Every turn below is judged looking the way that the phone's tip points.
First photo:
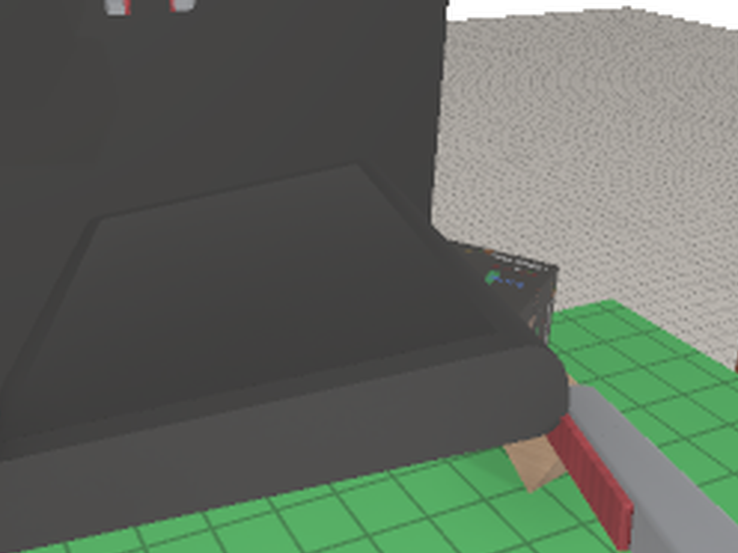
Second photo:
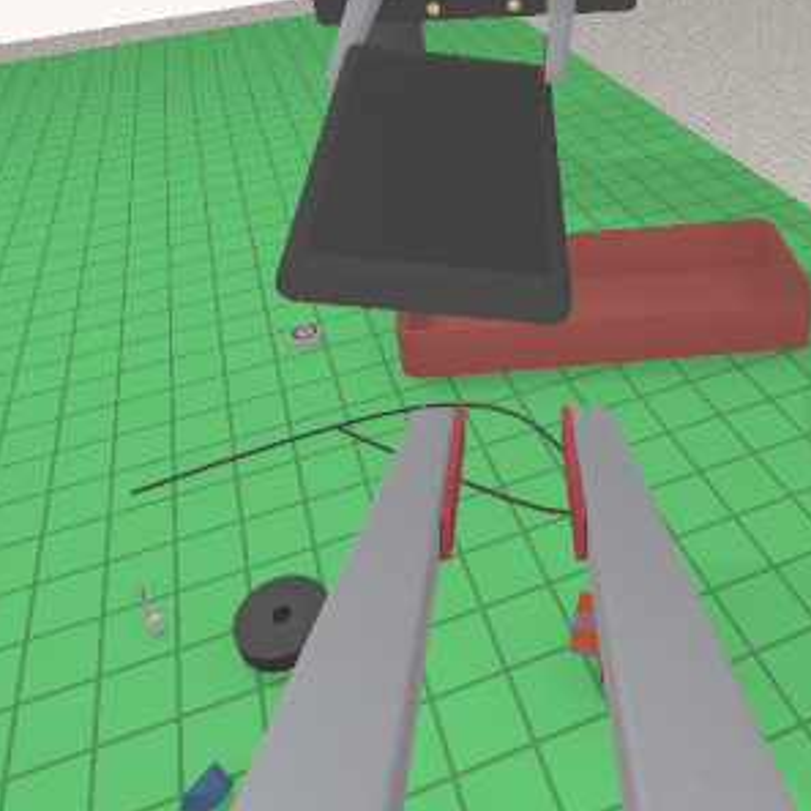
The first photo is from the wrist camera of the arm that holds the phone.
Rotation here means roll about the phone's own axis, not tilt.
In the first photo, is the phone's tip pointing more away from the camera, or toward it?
Away
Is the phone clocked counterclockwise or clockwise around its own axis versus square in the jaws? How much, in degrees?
Counterclockwise, 12°
